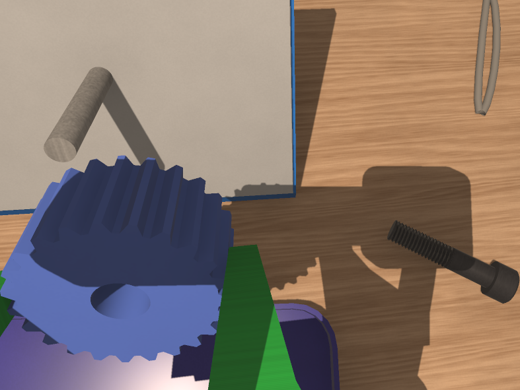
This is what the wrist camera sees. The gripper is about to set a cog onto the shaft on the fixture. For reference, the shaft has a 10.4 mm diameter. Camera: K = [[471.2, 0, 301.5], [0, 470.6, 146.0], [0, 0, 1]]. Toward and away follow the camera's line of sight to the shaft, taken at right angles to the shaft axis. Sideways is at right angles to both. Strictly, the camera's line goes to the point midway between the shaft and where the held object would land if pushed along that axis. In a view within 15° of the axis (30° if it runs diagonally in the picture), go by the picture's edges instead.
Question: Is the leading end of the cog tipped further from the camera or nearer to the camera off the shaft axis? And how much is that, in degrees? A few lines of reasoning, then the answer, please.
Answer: If it were straight, the cog would be seen about 47° from end-on
It's seen about 47° from end-on
Its rear end leans 47 - 47 = 0°
So: 0°

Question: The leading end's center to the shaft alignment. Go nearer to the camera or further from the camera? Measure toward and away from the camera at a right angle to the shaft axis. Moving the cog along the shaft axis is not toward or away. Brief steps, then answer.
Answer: Leading end at (139, 230), shaft at (60, 150)
Gap along the axis ≈ 44.7 mm
Pushed straight on, it lands at (164, 136)
Its miss has a component of 48.0 px nearer to the camera
Scale that way ≈ 2.31 px/mm
Offset = 48.0 / 2.31 = 20.8 mm
So: Further

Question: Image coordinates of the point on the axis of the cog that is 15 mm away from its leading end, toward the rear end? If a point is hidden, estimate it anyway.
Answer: (127, 275)

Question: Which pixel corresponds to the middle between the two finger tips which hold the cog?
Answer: (130, 267)

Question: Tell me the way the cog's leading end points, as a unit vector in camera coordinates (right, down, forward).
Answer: [-0.09, -0.58, 0.81]

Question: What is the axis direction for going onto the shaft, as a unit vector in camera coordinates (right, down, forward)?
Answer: [-0.09, -0.58, 0.81]
